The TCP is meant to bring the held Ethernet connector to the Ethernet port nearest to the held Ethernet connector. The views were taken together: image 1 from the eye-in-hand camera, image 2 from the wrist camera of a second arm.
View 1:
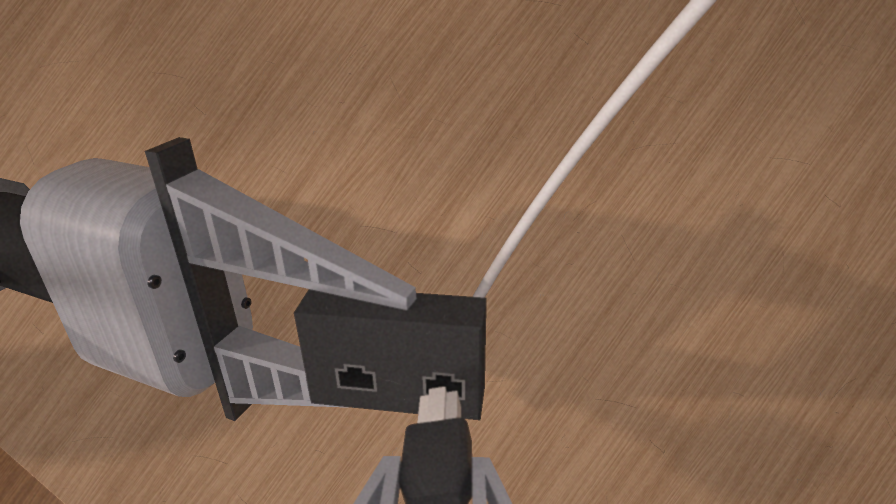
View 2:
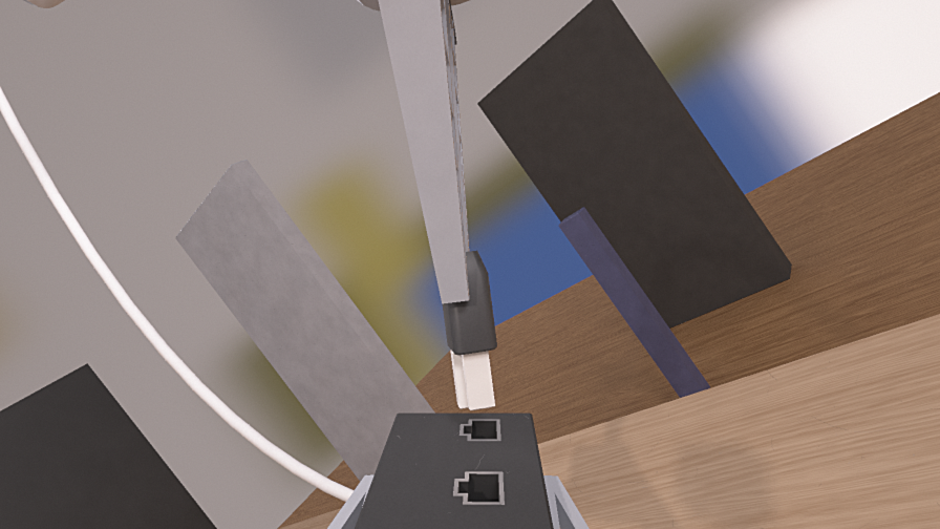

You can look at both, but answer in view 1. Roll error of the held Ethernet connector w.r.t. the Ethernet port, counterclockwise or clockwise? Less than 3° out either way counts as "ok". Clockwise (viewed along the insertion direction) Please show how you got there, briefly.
Across its tip, its midline runs from (422, 404) to (459, 399)
Matched to the Ethernet port, that would run from (422, 401) to (459, 401)
So it's rolled about 11° counterclockwise
Final answer: Counterclockwise

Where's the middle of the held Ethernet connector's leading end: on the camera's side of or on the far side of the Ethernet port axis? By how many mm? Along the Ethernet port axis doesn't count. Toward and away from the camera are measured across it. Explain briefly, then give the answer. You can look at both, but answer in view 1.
View 1: tip at (440, 401), Ethernet port at (443, 388)
View 2: tip at (479, 403), Ethernet port at (484, 429)
Let g be the gap along the axis, d the offset away from view 1's camera, and s the offset to the right in view 1
s ≈ 0.0 mm
In view 1 it looks 4.2 mm out along the axis: 0.71 g + 0.71 d = 4.2
In view 2 it looks 6.7 mm out along the axis: 0.91 g - 0.08 d + 0.41 s = 6.7
Solving: g = 7.2 mm, d = -1.3 mm
Final answer: Camera's side, 1.3 mm

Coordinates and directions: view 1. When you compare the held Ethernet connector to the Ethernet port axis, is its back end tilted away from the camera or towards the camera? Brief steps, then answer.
Tip at (440, 401)
30 mm back along its center line: (436, 474)
If it were straight, that would be at (422, 483)
The difference has a component of 10.3 px towards the camera
At about 2.43 px/mm, that's 10.3 / 2.43 = 4.2 mm
Its back end leans asin(4.2 / 30) = 8° that way, so its tip points away from the camera
Final answer: Towards

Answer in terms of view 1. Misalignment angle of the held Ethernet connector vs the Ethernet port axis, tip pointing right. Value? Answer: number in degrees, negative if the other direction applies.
-6
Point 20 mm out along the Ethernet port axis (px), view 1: (433, 436)
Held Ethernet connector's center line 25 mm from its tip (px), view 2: (467, 310)
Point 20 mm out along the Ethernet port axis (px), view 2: (483, 357)
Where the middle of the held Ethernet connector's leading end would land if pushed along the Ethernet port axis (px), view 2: (479, 429)
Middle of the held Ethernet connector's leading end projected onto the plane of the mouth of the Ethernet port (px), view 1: (444, 385)
